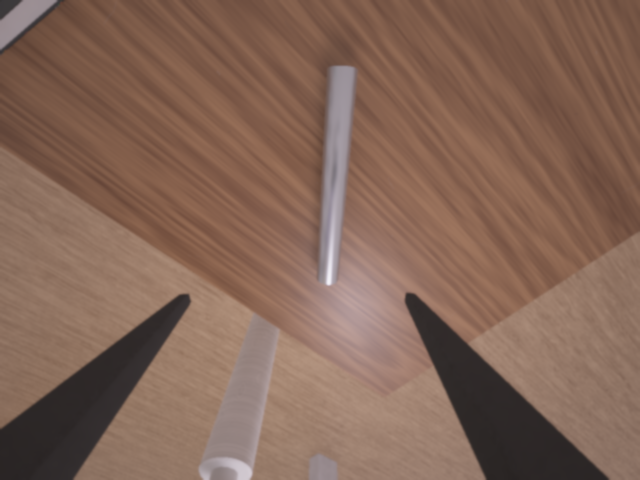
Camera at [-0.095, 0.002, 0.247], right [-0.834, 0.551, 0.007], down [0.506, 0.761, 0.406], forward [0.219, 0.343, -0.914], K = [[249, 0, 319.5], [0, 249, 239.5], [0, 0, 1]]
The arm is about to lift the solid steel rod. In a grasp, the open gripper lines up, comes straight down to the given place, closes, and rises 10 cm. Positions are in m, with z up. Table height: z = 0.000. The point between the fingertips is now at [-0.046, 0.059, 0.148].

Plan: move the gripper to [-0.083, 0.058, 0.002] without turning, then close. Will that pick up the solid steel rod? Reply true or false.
true

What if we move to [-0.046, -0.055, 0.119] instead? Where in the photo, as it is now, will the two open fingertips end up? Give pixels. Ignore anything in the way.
[30, 77] and [270, 78]

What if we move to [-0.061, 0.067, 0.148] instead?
[224, 295] and [440, 294]

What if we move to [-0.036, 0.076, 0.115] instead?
[223, 292] and [385, 291]

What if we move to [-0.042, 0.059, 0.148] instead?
[183, 301] and [396, 301]

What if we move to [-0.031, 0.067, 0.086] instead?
[223, 263] and [365, 263]

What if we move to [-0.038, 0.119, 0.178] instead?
[242, 435] and [466, 433]

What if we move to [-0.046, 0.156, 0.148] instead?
[305, 405] and [473, 404]

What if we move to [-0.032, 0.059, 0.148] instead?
[169, 311] and [378, 310]
